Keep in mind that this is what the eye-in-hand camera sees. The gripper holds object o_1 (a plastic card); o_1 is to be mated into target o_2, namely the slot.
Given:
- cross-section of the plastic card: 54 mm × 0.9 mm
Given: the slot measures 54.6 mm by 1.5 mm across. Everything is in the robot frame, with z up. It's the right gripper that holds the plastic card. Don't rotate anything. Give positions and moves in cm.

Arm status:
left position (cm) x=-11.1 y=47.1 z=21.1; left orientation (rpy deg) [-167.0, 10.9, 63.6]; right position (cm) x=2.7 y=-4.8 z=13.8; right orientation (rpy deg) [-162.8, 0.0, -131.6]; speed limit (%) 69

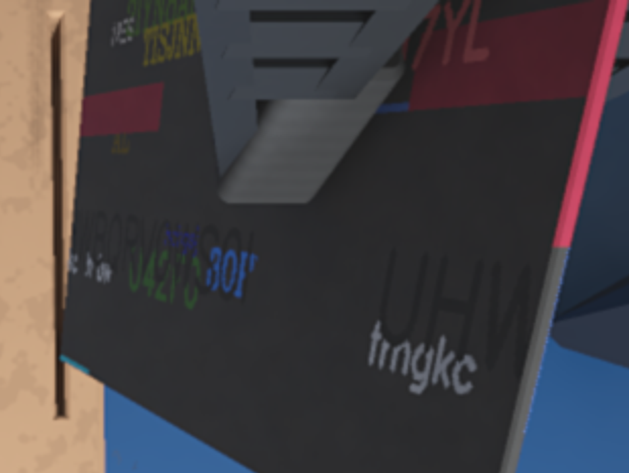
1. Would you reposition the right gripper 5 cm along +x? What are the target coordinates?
x=7.7 y=-4.8 z=13.8

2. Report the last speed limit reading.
69%
